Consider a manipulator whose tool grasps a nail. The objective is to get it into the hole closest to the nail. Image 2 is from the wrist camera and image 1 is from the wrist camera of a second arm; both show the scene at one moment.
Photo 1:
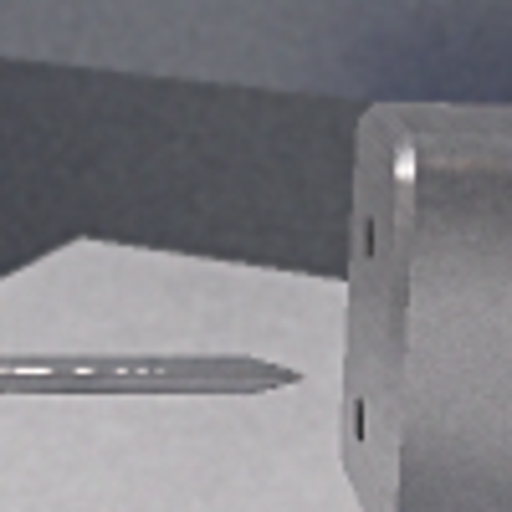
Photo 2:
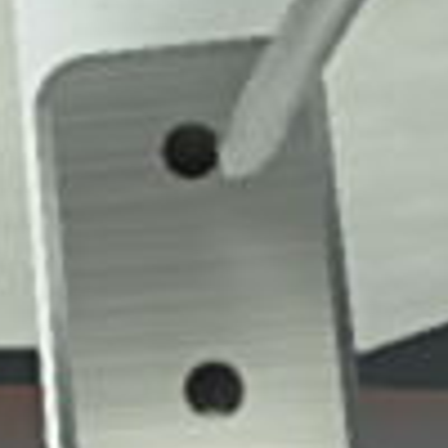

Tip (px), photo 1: [304, 376]
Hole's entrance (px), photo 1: [359, 420]
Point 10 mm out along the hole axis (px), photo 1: [255, 418]
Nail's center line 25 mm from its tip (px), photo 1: [48, 374]
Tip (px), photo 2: [229, 174]
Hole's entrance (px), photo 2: [191, 150]
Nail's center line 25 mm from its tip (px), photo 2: [309, 33]
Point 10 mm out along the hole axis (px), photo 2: [190, 112]
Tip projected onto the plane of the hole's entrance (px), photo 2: [228, 192]
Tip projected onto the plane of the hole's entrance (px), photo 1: [356, 377]

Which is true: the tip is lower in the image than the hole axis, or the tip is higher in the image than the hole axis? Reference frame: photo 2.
Lower

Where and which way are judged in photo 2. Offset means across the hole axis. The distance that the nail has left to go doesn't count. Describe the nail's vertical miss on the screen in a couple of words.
Too far down

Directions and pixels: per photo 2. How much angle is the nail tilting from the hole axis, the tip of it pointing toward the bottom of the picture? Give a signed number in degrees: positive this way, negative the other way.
+5

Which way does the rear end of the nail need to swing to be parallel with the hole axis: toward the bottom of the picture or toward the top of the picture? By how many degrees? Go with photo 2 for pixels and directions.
Down, 5°

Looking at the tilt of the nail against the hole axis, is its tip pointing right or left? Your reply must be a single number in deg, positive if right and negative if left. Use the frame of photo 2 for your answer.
-10

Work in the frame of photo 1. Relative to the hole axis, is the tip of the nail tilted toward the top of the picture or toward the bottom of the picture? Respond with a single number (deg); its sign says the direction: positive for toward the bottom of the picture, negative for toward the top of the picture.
0

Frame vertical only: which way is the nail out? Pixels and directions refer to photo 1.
Toward the top

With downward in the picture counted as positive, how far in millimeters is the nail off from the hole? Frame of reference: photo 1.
-3.9 mm

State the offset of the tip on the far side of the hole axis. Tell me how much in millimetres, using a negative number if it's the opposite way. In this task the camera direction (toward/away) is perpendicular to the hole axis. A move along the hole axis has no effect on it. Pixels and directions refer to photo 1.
+1.0

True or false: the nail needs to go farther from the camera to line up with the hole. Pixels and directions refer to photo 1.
False
